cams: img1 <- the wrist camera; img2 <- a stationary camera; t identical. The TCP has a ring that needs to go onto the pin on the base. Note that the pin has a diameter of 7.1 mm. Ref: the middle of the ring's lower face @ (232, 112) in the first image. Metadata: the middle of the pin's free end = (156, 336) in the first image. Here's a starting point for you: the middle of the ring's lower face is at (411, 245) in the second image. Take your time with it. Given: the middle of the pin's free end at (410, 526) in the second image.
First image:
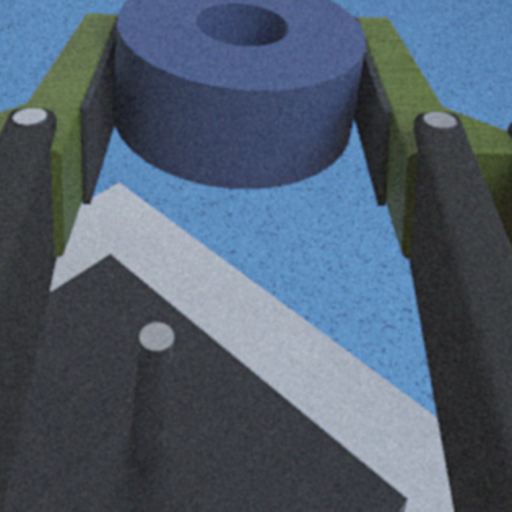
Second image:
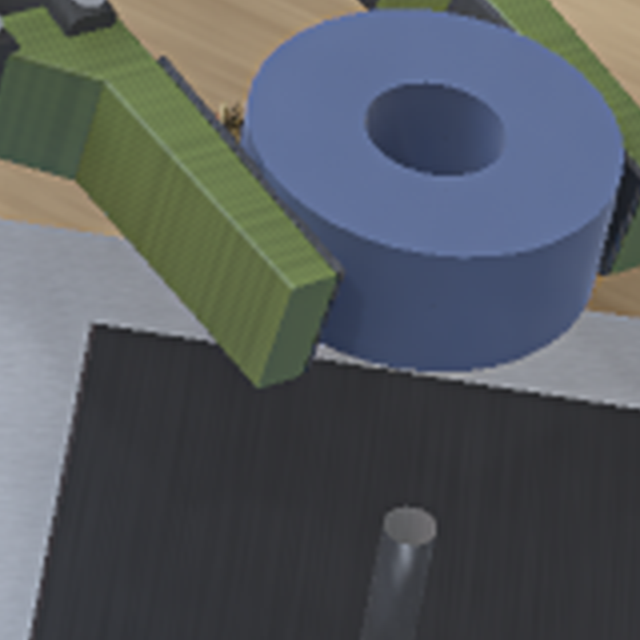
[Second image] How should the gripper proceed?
Move the ring 7 mm right and 7 mm away from the camera. Then slide it straight on.

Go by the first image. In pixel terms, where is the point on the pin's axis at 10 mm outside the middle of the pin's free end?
(160, 298)

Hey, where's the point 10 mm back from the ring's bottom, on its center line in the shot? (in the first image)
(237, 66)

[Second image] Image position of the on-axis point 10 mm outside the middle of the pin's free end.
(421, 473)

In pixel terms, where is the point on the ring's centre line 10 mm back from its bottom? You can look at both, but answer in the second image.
(423, 184)

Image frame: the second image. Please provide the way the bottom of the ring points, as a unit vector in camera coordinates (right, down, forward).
[-0.11, 0.74, 0.67]

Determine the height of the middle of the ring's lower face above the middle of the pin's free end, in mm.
55

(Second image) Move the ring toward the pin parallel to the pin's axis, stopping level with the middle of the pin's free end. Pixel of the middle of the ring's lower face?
(352, 553)

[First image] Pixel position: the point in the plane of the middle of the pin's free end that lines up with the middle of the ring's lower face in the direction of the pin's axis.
(203, 338)

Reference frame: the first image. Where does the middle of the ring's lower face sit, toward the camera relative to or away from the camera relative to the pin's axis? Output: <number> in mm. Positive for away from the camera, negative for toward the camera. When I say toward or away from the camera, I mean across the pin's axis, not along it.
0
